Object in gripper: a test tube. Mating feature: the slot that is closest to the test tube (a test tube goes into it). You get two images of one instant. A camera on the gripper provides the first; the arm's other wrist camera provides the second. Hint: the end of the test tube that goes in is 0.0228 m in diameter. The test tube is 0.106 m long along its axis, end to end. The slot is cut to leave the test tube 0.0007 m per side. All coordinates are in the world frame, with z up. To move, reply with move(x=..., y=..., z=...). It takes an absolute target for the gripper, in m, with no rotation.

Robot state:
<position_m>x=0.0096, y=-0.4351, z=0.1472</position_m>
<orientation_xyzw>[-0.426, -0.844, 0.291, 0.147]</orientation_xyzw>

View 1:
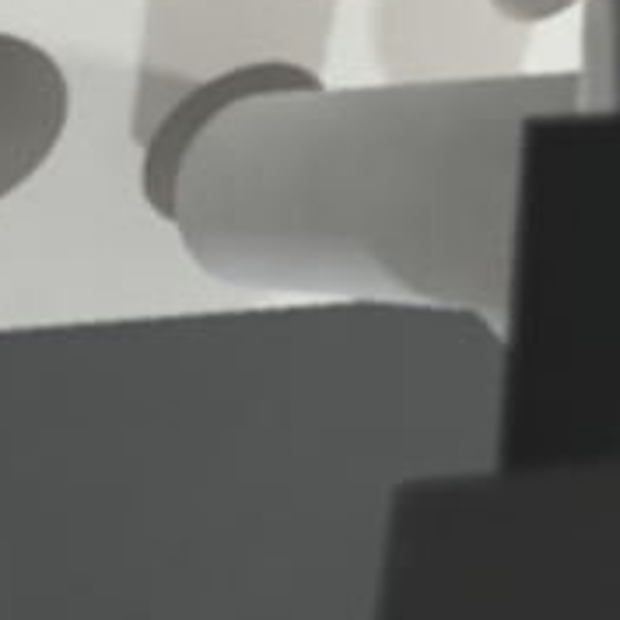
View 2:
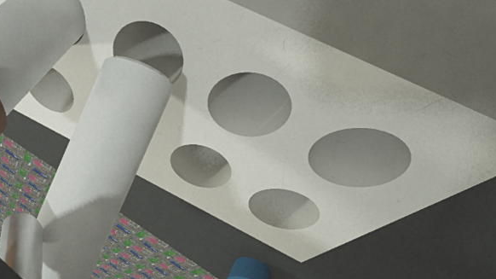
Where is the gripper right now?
x=0.0096, y=-0.4351, z=0.1472

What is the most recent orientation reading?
[-0.426, -0.844, 0.291, 0.147]

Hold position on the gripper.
move(x=0.0096, y=-0.4351, z=0.1472)

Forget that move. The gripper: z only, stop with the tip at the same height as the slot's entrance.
move(x=0.0096, y=-0.4351, z=0.1386)
